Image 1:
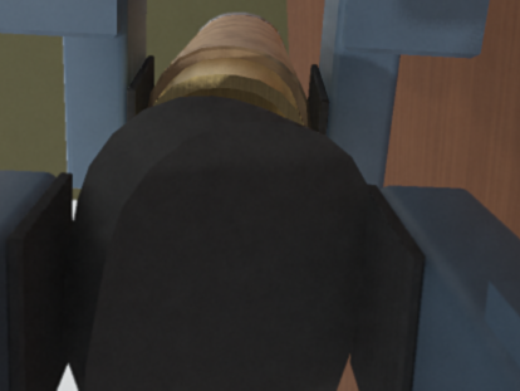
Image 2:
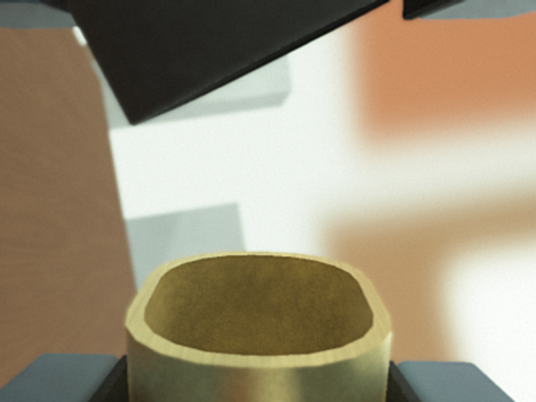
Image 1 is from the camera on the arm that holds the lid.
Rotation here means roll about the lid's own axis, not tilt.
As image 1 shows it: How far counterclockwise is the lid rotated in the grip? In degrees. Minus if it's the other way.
-10
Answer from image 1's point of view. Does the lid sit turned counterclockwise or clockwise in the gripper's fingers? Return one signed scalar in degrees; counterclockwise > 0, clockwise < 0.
-10
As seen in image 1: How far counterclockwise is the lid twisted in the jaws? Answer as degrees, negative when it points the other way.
-10
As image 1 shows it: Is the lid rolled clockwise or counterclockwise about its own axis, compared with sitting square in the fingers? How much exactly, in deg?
clockwise, 10°
